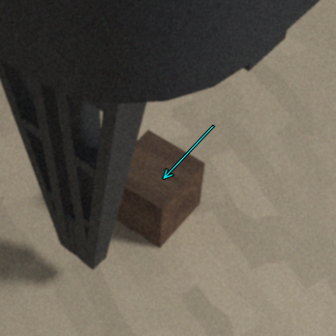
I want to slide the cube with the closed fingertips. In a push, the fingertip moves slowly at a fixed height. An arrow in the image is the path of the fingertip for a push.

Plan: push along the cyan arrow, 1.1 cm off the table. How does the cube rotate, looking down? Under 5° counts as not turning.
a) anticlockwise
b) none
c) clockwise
b
